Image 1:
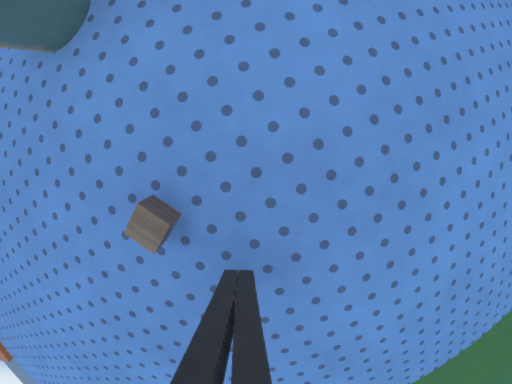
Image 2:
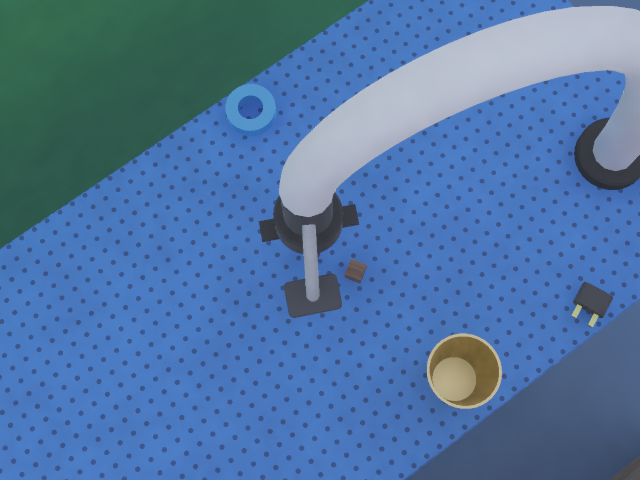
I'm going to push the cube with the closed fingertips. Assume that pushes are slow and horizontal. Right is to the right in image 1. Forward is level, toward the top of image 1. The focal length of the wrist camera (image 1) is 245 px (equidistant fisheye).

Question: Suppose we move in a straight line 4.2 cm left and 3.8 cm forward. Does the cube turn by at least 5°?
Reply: Yes

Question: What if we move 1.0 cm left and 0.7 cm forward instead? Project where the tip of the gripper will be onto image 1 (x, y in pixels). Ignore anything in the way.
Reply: [220, 272]
